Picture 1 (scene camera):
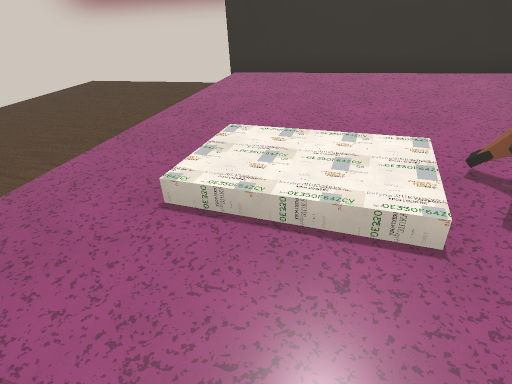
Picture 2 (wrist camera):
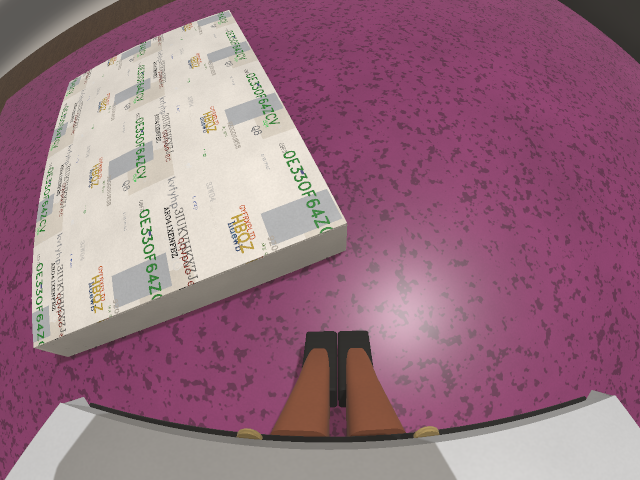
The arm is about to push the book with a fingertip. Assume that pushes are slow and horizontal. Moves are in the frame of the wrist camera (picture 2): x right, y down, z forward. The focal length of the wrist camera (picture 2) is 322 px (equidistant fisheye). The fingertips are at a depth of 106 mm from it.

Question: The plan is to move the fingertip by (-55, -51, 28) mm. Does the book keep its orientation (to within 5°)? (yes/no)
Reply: yes

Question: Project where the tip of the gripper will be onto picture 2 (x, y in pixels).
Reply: (208, 201)
